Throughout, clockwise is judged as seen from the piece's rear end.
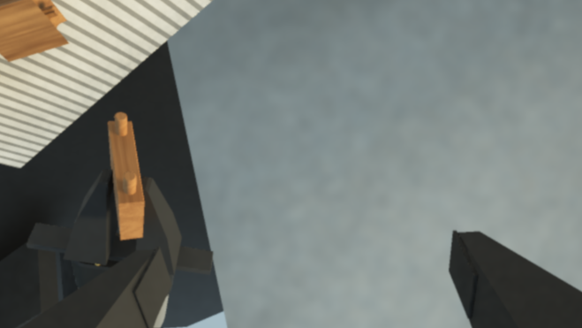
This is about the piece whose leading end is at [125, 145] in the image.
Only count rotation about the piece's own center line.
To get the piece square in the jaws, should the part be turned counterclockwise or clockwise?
counterclockwise
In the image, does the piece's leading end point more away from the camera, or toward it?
toward
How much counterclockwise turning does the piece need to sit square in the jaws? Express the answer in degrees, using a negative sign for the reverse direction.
19.5
